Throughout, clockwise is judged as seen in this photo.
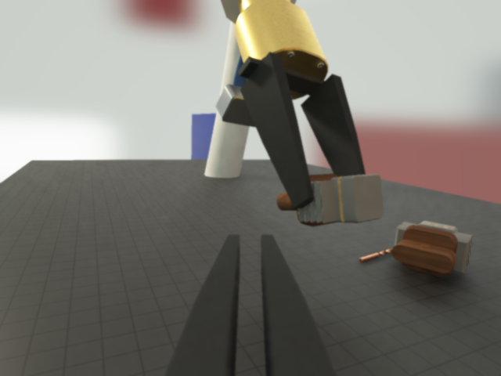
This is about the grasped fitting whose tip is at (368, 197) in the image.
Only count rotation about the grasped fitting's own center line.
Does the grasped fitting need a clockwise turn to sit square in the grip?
Yes
